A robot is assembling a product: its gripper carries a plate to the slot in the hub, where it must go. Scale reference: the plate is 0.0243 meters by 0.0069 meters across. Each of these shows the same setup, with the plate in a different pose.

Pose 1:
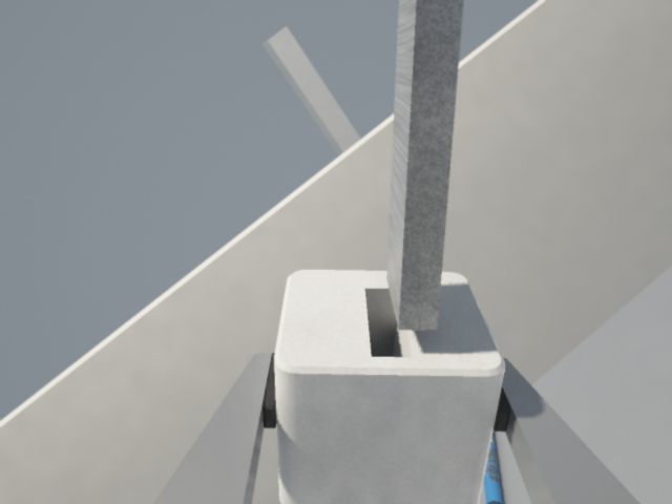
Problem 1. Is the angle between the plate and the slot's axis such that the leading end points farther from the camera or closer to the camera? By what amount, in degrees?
7° closer
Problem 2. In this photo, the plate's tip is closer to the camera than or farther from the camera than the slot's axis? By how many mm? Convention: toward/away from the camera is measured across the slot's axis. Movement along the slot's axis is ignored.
1.4 mm farther
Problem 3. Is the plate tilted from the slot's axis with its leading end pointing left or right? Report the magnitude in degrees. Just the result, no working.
1° right
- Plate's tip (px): [409, 302]

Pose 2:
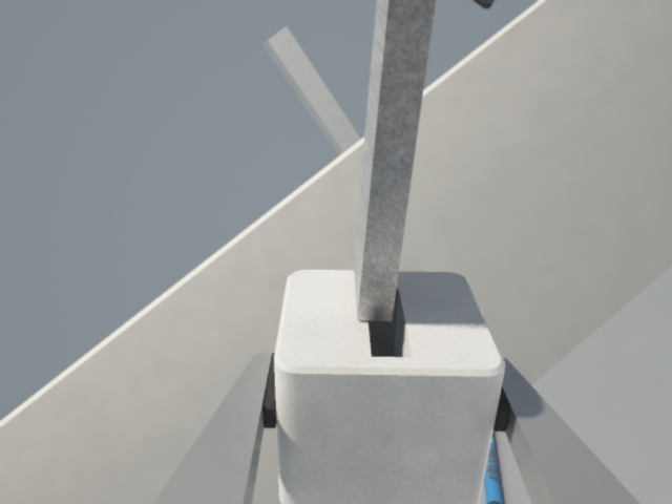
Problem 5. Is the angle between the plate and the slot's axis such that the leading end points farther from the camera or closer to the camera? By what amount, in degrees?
2° farther
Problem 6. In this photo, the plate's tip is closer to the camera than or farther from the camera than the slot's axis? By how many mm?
10.5 mm farther
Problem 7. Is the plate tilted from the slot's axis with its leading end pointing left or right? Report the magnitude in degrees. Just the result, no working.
3° left
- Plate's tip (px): [370, 288]

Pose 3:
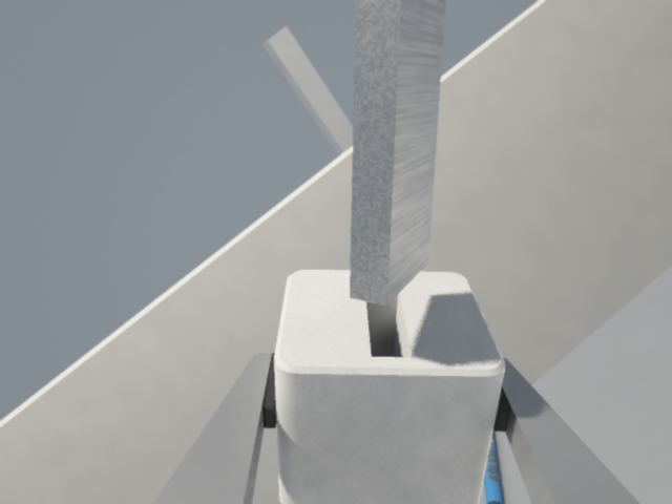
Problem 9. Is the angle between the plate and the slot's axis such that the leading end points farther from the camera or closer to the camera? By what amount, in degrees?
8° closer
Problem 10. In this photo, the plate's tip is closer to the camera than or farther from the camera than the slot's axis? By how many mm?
2.6 mm closer
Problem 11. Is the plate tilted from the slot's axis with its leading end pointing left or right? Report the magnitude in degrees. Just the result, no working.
1° right
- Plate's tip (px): [392, 279]

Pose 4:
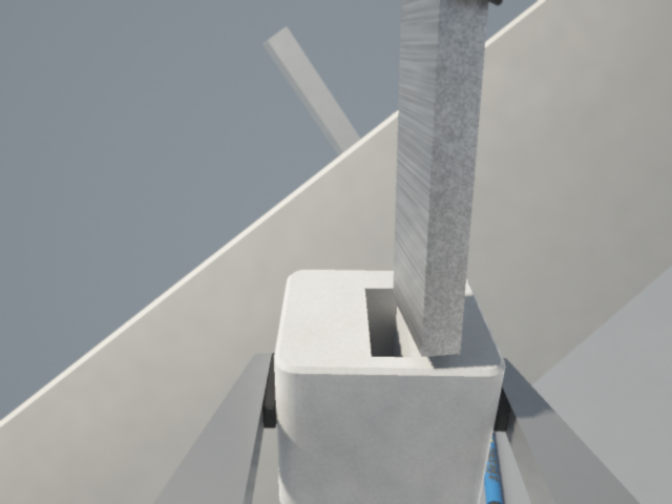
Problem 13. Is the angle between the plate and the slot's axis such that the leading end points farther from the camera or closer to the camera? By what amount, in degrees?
5° closer
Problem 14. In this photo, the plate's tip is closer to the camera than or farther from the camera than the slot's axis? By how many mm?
2.2 mm closer
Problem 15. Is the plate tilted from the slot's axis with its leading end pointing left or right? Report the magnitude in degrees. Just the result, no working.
2° right
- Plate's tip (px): [423, 323]

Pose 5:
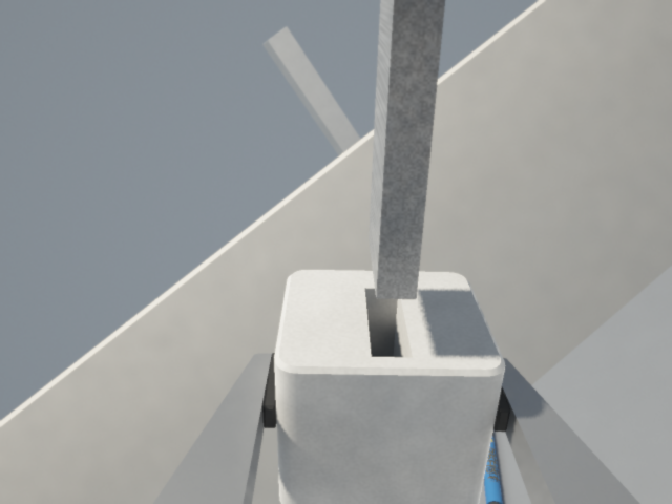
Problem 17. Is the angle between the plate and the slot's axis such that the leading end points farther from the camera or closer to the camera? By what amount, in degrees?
0°
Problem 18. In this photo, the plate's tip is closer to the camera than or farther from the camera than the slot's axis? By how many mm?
0.0 mm
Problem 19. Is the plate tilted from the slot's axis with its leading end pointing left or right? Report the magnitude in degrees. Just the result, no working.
0°
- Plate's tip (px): [389, 267]
